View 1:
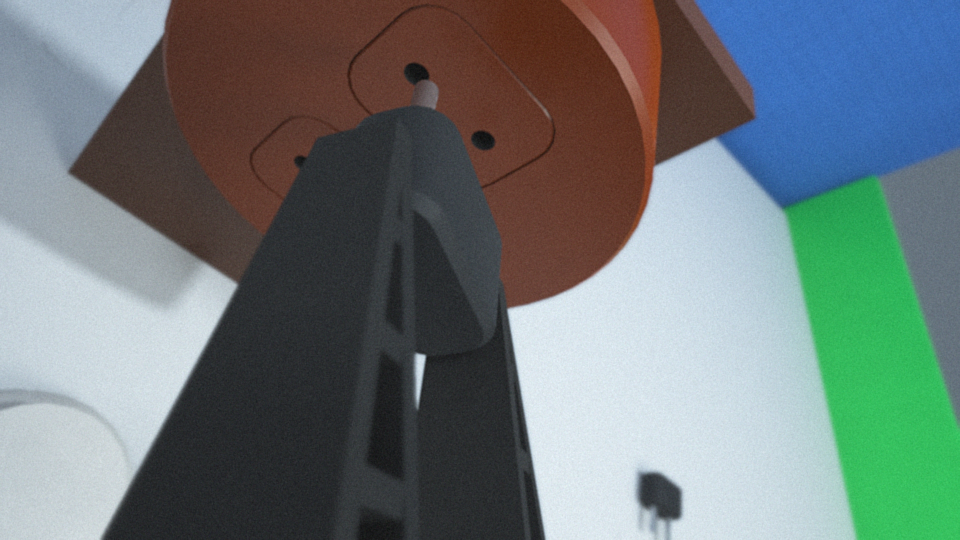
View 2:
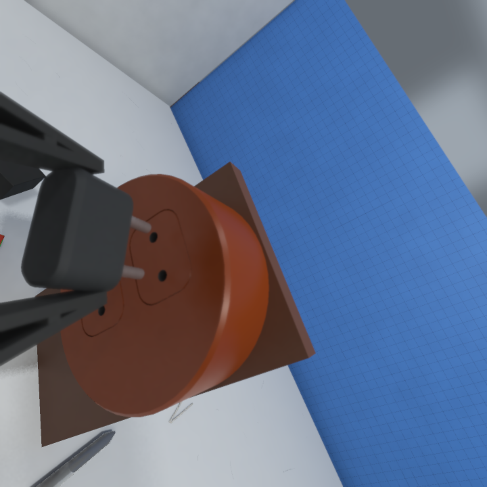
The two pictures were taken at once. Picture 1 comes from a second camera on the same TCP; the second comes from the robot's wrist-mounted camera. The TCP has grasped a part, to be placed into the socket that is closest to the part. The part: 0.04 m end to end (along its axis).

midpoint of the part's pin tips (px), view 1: (444, 133)
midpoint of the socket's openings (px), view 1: (451, 108)
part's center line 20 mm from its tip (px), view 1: (431, 202)
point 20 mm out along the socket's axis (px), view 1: (423, 175)
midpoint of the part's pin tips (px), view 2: (144, 250)
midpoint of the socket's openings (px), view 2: (157, 256)
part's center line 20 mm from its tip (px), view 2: (105, 239)
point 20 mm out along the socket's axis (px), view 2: (118, 248)
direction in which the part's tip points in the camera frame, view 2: [0.32, 0.22, 0.92]
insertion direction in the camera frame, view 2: [0.47, 0.19, 0.86]
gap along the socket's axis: 9.1 mm
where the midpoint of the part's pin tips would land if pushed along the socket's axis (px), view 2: (160, 254)
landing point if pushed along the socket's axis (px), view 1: (456, 104)

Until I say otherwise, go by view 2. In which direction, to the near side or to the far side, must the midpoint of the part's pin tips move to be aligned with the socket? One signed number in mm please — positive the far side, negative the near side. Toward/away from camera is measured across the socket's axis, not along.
1.3

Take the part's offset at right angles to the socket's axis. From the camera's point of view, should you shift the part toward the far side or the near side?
The far side

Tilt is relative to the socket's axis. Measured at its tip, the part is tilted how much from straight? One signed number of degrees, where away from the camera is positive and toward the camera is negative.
+9°

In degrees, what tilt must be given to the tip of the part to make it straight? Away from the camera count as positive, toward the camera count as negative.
-9°

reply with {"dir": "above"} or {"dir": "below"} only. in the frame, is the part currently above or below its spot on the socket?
{"dir": "above"}

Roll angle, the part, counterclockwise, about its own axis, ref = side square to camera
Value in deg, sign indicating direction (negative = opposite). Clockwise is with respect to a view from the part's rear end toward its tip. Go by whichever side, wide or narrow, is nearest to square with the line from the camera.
13

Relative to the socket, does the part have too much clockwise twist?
Yes.

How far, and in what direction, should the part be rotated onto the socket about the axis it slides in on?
25 degrees counterclockwise

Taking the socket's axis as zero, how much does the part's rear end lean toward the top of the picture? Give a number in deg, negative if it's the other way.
3

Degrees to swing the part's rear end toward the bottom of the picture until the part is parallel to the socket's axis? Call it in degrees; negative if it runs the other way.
3
